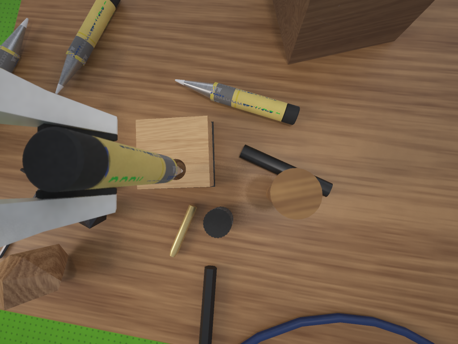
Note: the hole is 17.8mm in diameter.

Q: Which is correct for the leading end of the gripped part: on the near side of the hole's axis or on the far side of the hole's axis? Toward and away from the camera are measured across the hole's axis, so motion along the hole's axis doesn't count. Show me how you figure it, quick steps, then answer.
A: Leading end at (181, 171), hole at (175, 169)
Gap along the axis ≈ 6.0 mm
Pushed straight in, it lands at (183, 171)
Its miss has a component of 8.6 px to the near side
Scale that way ≈ 1.17 px/mm
Offset = 8.6 / 1.17 = 7.4 mm
=> Near side
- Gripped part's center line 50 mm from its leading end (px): (157, 168)
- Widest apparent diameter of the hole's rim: 21 px
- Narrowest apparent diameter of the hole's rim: 21 px
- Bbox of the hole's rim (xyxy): [165, 158, 185, 180]
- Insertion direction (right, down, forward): [0.07, 0.03, 1.00]
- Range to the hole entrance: 18.7 cm
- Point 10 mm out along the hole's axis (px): (171, 169)
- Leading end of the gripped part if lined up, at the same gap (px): (173, 169)
